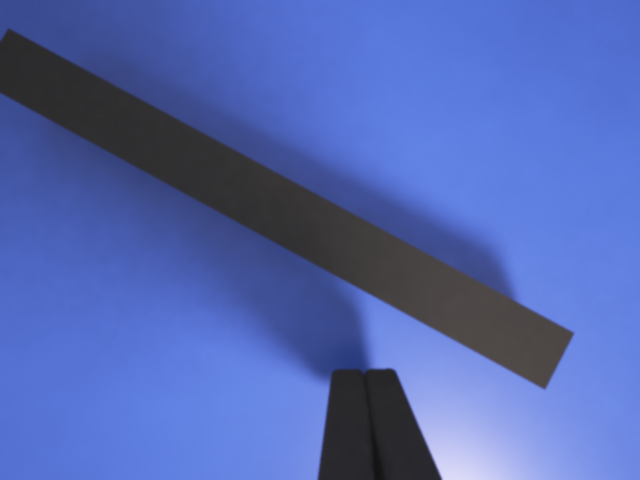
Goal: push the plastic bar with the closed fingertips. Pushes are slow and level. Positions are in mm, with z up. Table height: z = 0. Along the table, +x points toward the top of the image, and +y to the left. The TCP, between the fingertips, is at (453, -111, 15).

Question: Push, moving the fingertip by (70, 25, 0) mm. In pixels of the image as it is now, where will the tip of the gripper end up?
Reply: (280, 161)

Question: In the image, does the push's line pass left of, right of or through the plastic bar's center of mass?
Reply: Right of it

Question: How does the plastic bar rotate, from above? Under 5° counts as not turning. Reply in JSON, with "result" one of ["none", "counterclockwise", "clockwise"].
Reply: {"result": "counterclockwise"}
